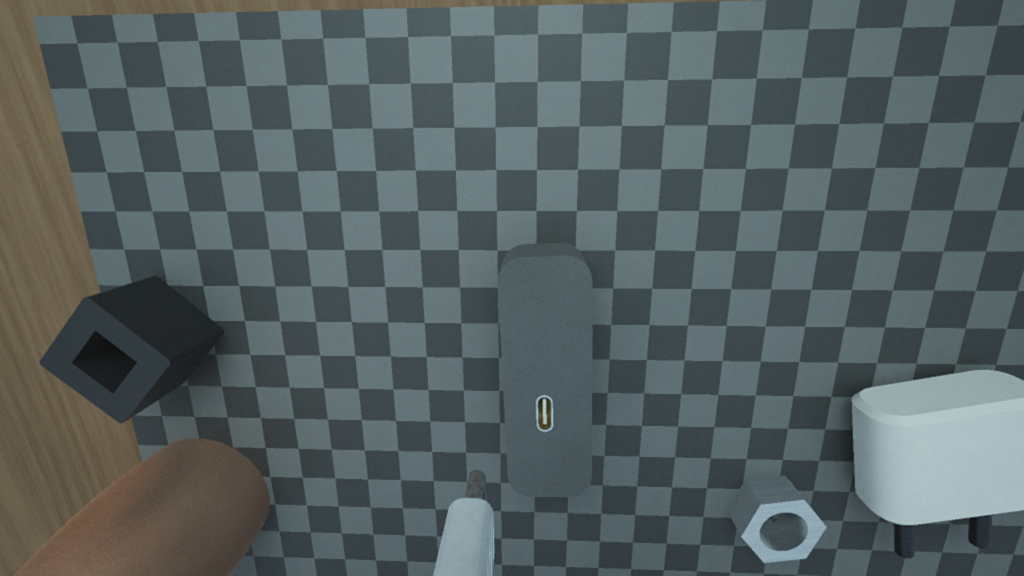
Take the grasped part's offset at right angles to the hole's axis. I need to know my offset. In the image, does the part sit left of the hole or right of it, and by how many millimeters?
Left of it, 11.6 mm

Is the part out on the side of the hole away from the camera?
No

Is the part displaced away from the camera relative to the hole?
No

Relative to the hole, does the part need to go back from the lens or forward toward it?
Back from the lens, 11.5 mm.

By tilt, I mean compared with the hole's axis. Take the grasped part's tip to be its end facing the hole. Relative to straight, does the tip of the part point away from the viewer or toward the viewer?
toward
